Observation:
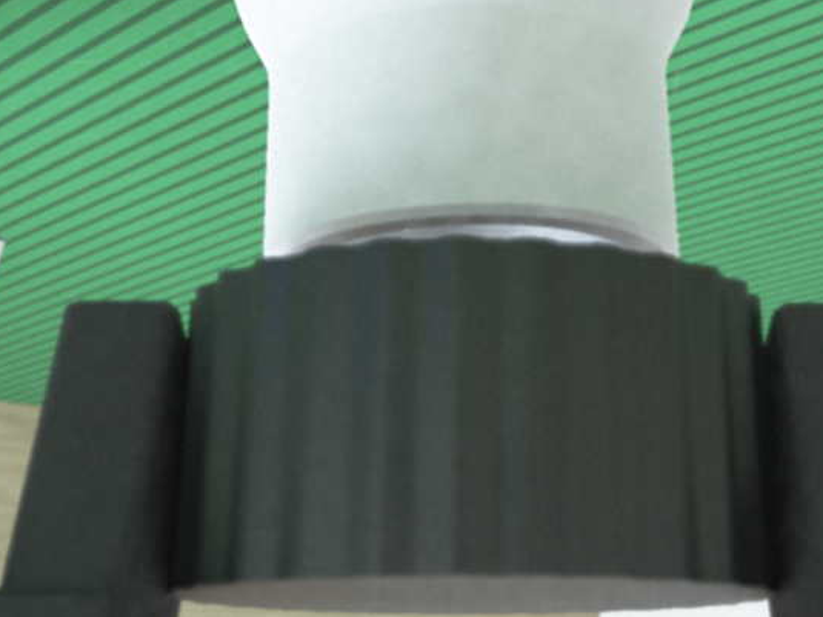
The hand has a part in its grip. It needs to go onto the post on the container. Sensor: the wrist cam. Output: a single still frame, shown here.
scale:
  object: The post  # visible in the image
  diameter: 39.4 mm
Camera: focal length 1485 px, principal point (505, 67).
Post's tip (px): (472, 274)
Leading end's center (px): (476, 315)
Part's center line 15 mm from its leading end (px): (475, 504)
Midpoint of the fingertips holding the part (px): (476, 362)
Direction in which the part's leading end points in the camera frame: [0.00, -0.92, 0.39]
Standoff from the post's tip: 8.2 mm
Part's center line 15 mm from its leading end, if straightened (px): (480, 504)
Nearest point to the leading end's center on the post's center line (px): (474, 360)
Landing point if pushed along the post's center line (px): (474, 219)
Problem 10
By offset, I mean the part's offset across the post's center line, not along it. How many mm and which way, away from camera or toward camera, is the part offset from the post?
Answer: 17.4 mm toward the camera.
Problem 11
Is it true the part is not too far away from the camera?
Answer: Yes
